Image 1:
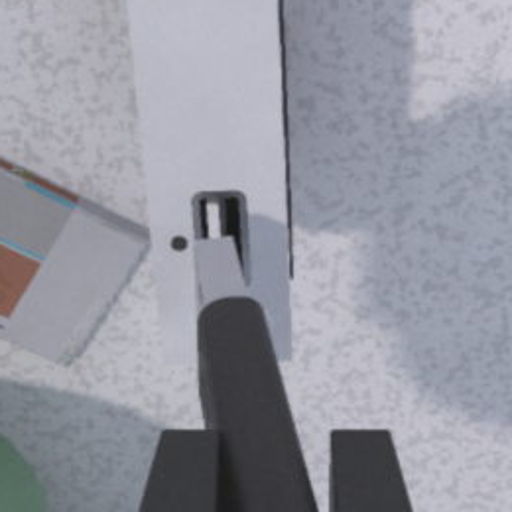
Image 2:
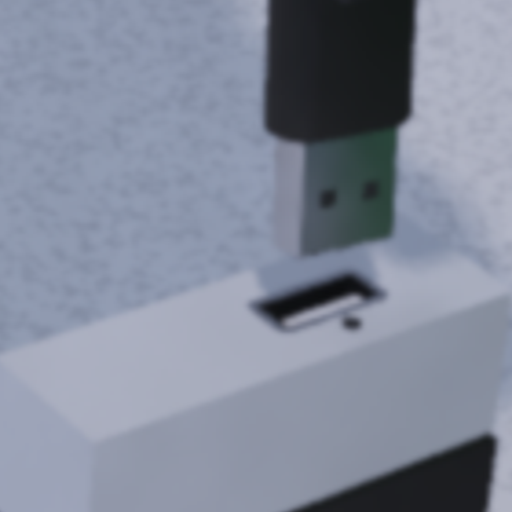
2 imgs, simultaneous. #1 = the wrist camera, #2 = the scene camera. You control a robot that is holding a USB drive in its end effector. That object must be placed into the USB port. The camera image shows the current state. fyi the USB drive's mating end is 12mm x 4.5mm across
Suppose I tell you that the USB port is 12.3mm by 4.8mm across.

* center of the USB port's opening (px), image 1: (221, 241)
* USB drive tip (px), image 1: (213, 278)
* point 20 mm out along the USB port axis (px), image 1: (213, 349)
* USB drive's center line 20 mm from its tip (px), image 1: (243, 408)
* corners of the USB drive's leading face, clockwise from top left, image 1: (193, 239), (232, 234), (233, 315), (195, 320)
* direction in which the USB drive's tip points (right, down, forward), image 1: [-0.19, -0.45, 0.87]
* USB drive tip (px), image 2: (333, 243)
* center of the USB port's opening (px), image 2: (318, 300)
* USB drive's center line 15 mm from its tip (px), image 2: (339, 96)
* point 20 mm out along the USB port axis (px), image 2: (337, 124)
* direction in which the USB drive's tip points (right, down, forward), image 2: [-0.03, 0.96, 0.28]
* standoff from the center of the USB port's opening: 6.9 mm
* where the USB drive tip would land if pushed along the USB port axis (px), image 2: (326, 302)
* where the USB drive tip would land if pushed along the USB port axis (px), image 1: (216, 244)
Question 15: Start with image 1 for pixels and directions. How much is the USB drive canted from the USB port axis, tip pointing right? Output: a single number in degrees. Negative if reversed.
-11
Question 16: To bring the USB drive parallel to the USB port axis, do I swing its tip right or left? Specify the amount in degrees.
11° right
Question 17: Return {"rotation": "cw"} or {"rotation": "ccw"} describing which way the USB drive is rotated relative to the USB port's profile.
{"rotation": "cw"}
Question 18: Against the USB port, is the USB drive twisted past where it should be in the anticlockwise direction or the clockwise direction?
clockwise
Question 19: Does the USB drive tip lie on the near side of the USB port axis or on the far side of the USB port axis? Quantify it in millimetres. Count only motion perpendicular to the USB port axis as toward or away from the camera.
0.6 mm to the far side
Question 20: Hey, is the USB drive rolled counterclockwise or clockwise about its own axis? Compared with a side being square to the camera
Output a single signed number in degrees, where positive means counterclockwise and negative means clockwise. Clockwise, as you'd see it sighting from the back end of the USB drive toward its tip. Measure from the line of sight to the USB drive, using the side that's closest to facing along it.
-9
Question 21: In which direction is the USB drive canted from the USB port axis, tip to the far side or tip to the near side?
near side
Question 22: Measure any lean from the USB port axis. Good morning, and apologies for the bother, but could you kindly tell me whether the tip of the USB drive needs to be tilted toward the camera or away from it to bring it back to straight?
Away
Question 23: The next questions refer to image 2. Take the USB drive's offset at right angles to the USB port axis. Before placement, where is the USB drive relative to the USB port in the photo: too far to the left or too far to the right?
It's too far to the right.
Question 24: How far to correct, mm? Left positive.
0.8 mm
